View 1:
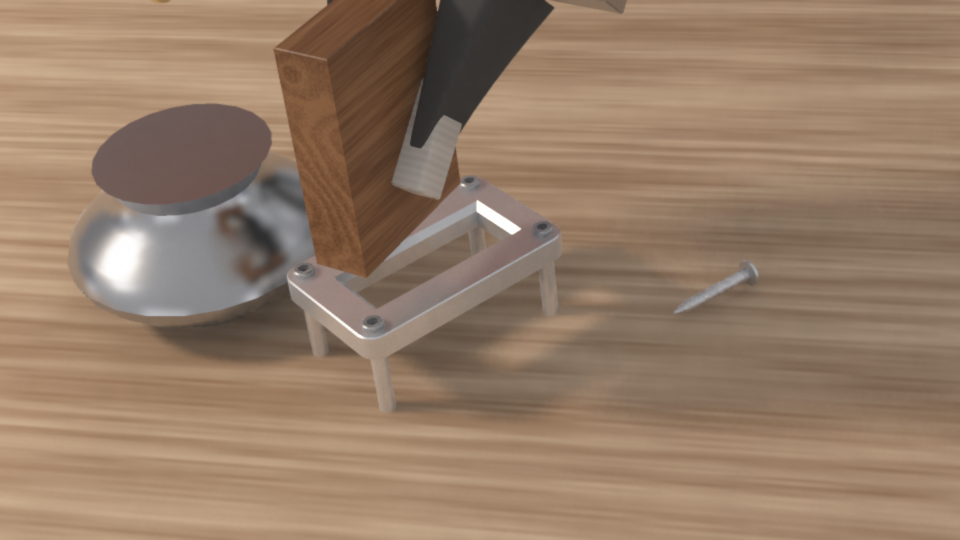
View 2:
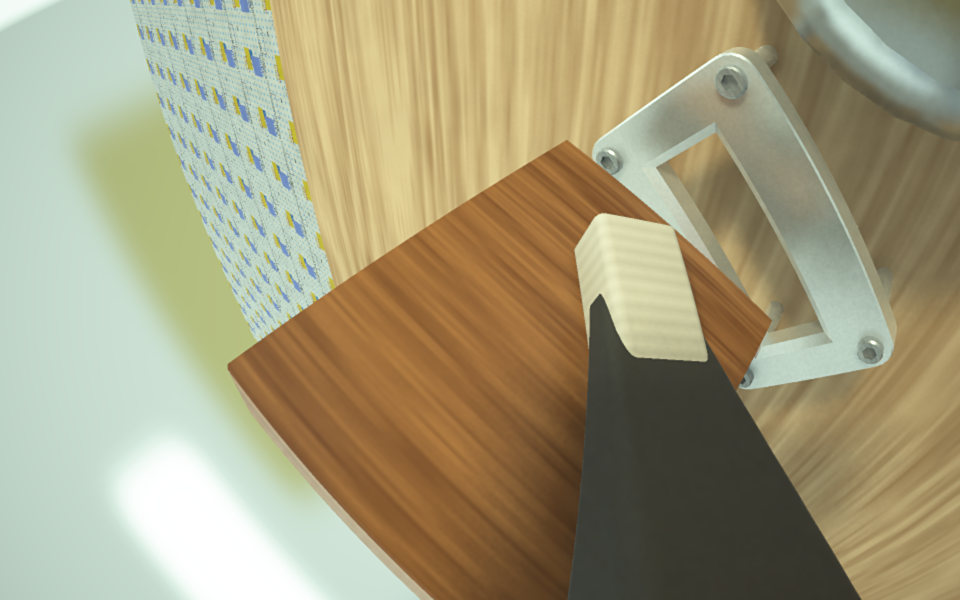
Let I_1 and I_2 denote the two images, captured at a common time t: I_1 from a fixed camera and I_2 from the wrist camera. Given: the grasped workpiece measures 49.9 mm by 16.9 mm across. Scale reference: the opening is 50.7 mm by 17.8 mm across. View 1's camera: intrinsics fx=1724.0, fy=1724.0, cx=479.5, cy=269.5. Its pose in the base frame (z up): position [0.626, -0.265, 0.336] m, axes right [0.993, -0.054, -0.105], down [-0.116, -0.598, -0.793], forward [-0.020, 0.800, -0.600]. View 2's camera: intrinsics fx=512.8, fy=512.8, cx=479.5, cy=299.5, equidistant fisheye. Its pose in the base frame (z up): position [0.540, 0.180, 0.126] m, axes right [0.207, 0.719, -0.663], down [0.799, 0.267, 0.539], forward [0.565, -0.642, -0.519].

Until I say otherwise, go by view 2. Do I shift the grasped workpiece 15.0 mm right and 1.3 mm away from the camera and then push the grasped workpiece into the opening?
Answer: No. Roll the grasped workpiece 21 degrees clockwise, as seen from its rear end. Then make that move, and push it straight in.
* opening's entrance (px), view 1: (428,253)
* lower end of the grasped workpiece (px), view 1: (390,223)
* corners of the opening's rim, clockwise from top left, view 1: (342,277), (476,205), (511,229), (377,303)
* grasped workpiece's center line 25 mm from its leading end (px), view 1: (378,150)
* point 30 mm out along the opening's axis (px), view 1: (415,170)
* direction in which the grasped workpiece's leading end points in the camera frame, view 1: [0.10, 0.79, 0.60]
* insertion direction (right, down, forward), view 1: [0.10, 0.79, 0.60]
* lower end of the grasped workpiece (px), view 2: (650,252)
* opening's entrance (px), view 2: (741,253)
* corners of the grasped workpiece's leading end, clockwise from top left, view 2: (568,139), (772,319), (719,360), (539,198)
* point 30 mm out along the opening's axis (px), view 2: (688,334)
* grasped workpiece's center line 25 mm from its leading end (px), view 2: (578,328)
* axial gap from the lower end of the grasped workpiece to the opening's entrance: 21.1 mm
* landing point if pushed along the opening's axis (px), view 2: (691,206)
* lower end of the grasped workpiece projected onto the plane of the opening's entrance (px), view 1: (400,281)
